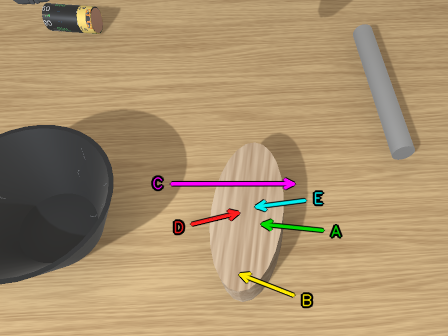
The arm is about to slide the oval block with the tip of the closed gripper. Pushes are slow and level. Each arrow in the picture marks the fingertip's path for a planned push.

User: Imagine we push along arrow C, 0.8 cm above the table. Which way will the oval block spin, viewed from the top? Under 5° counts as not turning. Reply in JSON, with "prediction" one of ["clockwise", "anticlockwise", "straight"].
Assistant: {"prediction": "clockwise"}
